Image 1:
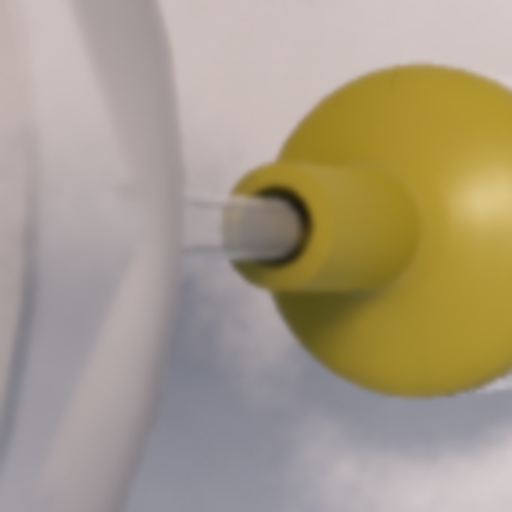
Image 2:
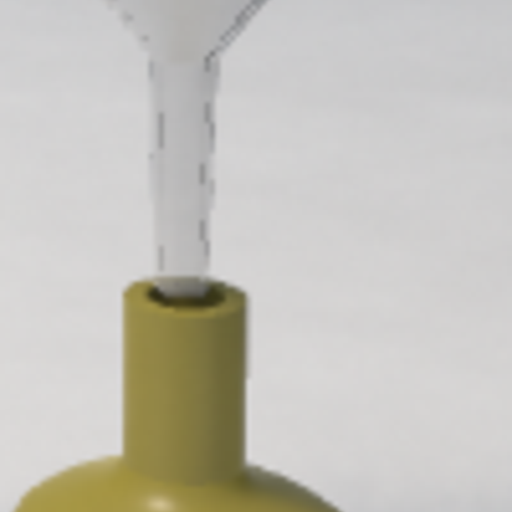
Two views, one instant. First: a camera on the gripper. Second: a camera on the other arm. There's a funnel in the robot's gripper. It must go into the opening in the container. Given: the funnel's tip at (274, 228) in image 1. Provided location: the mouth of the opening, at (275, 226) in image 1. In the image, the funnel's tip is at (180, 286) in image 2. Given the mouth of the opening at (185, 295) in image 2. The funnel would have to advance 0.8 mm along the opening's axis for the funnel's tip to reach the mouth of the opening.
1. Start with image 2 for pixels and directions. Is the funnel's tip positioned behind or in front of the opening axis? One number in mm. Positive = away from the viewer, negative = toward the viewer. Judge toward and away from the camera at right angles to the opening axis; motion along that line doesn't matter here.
0.2
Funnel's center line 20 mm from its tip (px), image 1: (142, 225)
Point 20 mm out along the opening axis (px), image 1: (144, 222)
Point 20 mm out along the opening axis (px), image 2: (188, 93)
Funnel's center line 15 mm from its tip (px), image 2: (182, 135)
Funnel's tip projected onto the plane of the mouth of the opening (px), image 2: (180, 295)
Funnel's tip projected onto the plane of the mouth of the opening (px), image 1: (279, 228)
